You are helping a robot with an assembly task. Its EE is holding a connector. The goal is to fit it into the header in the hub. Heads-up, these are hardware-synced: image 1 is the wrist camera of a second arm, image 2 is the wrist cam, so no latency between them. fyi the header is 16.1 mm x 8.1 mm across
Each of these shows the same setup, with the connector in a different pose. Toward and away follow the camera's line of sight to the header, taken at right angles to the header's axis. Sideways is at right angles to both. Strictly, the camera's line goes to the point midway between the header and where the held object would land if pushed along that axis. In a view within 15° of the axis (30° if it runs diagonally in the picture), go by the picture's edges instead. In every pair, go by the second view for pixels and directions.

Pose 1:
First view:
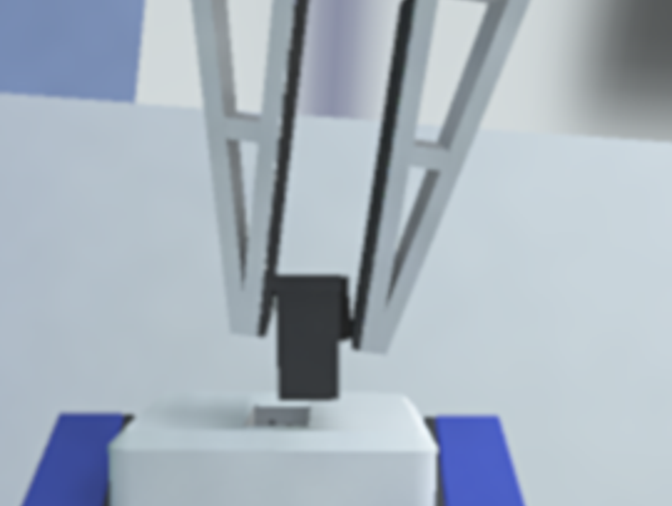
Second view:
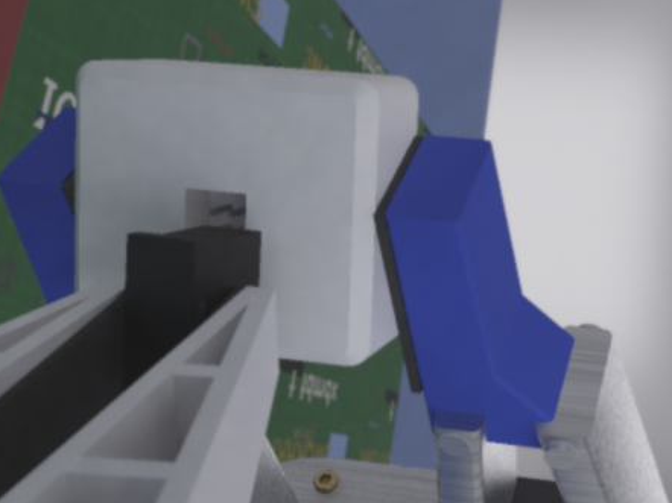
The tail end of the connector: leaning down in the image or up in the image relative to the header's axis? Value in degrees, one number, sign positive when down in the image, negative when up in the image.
-3
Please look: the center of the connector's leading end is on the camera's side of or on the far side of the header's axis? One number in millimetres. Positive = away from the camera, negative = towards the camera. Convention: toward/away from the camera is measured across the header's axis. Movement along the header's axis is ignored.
-2.2

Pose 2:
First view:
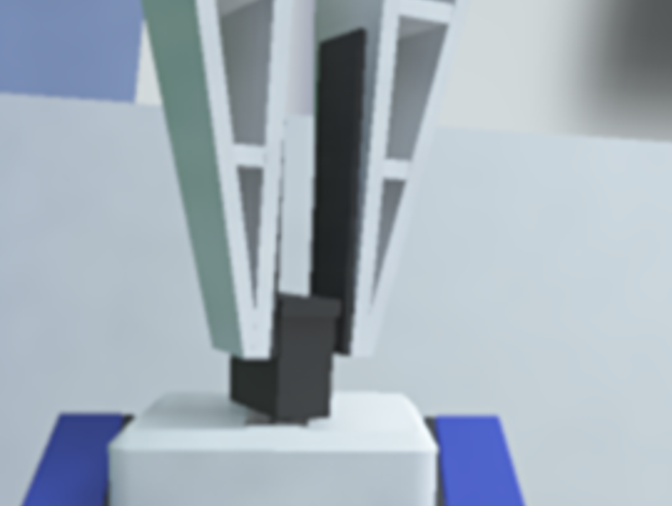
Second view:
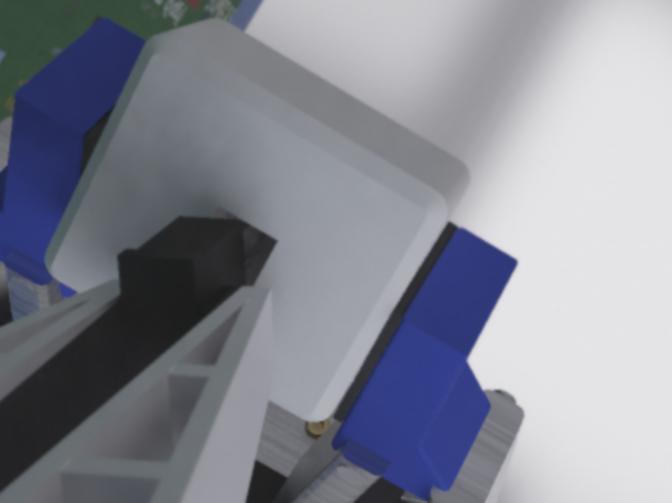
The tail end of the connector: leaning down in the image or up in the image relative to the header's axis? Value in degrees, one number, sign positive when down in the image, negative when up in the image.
+2
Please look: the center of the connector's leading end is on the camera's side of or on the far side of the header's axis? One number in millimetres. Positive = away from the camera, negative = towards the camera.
0.0

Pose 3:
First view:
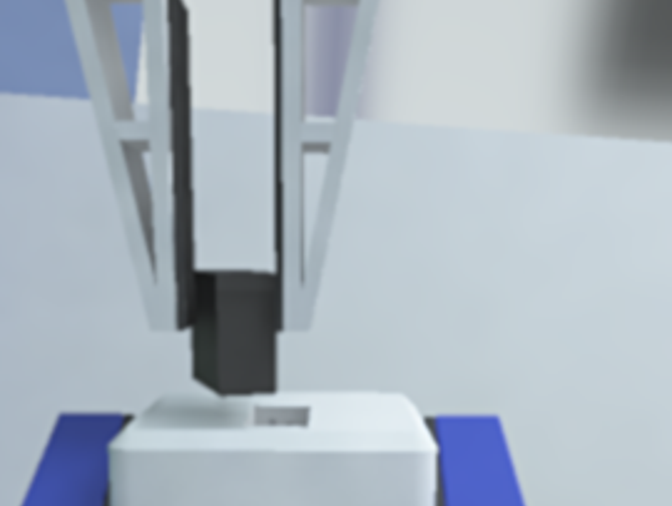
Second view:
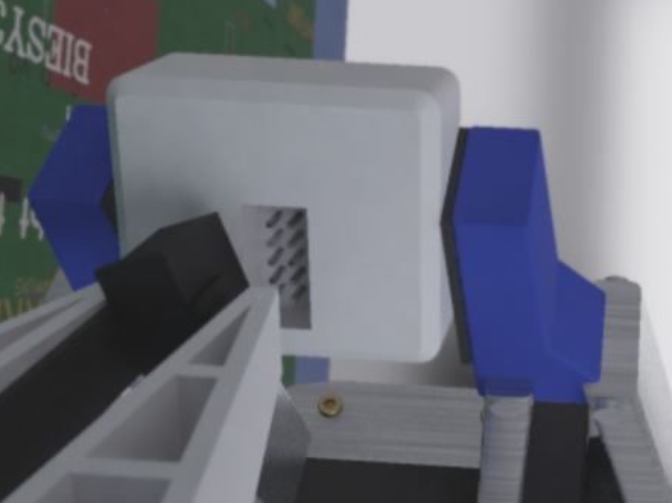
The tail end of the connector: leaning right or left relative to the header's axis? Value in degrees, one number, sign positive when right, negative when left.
0
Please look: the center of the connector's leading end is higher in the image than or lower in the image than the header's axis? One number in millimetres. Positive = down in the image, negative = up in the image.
-0.2

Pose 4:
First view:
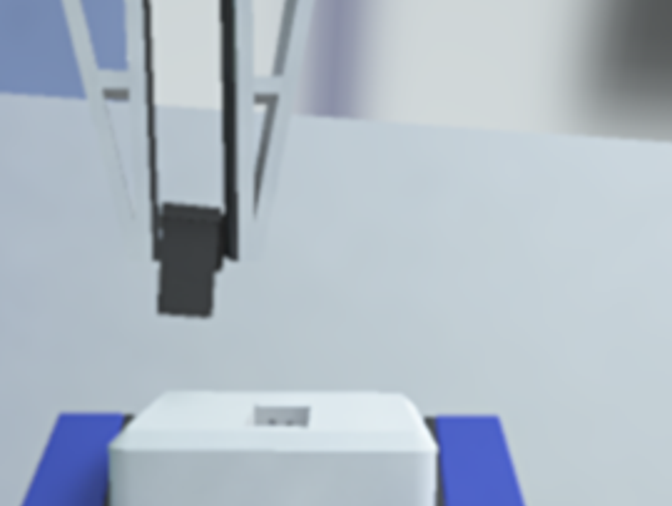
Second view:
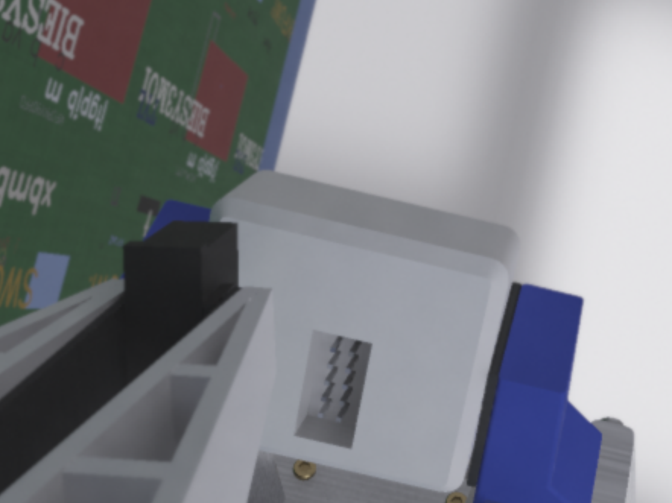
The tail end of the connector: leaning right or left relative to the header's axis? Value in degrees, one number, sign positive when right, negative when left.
+5
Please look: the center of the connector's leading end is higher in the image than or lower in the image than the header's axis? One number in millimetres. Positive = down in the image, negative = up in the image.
-19.6
